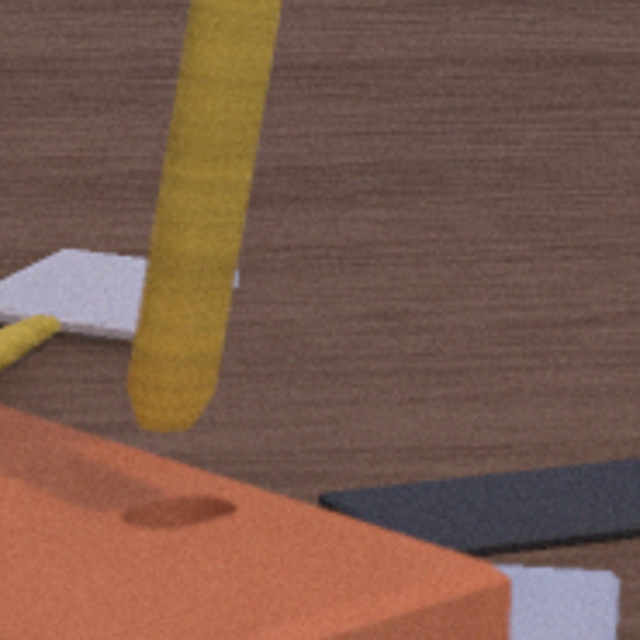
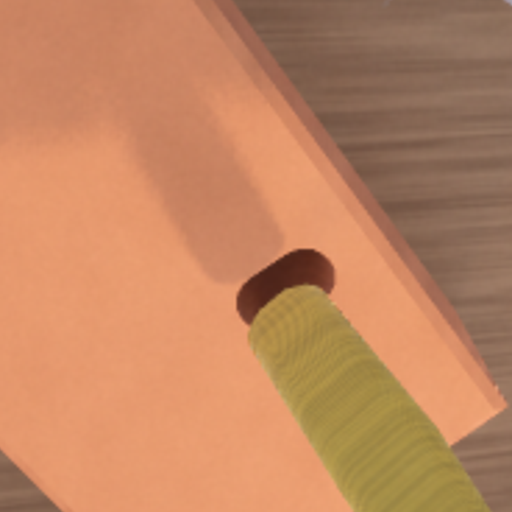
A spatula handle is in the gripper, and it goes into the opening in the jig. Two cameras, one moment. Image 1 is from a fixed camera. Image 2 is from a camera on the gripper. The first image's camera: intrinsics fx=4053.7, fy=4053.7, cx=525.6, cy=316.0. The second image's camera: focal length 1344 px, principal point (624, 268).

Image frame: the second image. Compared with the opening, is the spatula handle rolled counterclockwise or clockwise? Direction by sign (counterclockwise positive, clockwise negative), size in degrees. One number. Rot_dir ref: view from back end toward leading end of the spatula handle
3

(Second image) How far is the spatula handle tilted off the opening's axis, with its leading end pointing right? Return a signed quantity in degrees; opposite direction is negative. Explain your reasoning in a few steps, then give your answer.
Leading end at (280, 309)
30 mm back along its center line: (353, 410)
If it were straight, that would be at (309, 424)
The difference has a component of 46.4 px right
At about 10.29 px/mm, that's 46.4 / 10.29 = 4.5 mm
Its back end leans asin(4.5 / 30) = 9° that way, so its leading end points left
=> -9

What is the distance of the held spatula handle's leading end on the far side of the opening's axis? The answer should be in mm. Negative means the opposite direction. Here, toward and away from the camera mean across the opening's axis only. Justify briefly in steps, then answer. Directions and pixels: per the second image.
The second image: leading end at (280, 309), opening at (286, 290)
The first image: leading end at (164, 426), opening at (179, 512)
Let g be the gap along the axis, d the offset away from the second image's camera, and s the offset to the right in the second image
s ≈ -1.3 mm
In the second image it looks 2.1 mm out along the axis: 0.38 g + 0.93 d + 0.01 s = 2.1
In the first image it looks 8.6 mm out along the axis: 0.95 g - 0.28 d + 0.11 s = 8.6
Solving: g = 8.8 mm, d = -1.3 mm
=> -1.3
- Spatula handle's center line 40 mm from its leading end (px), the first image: (230, 36)
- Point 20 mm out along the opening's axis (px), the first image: (184, 321)
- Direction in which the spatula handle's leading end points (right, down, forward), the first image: [-0.18, 0.97, 0.18]
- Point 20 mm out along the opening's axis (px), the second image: (303, 355)
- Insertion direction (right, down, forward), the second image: [-0.32, -0.35, 0.88]
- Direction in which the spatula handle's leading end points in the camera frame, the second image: [-0.46, -0.31, 0.83]
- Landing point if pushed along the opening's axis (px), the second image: (273, 283)
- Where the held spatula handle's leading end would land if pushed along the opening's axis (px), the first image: (162, 509)

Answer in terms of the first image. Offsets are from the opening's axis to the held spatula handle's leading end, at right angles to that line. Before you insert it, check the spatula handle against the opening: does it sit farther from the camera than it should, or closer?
Farther

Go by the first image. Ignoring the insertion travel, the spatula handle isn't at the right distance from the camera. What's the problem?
It's too far from the camera.
